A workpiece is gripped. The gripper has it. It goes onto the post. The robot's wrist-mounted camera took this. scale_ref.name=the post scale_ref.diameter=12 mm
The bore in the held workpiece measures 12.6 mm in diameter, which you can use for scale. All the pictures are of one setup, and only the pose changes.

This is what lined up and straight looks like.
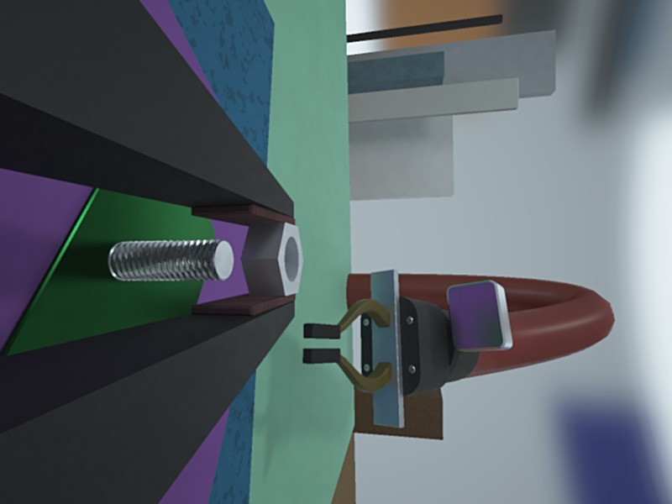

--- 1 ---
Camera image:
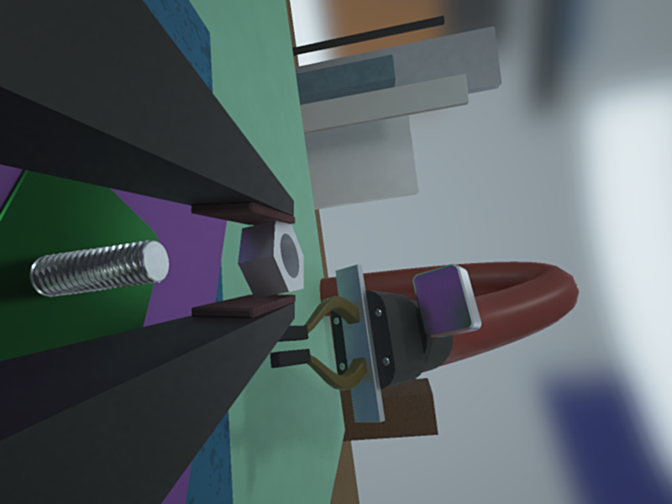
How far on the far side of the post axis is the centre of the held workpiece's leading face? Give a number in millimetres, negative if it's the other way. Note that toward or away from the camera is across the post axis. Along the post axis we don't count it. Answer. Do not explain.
6.3
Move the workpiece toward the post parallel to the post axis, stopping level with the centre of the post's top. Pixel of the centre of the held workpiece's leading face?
[172, 274]
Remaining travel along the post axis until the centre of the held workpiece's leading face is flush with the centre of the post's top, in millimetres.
25.9 mm
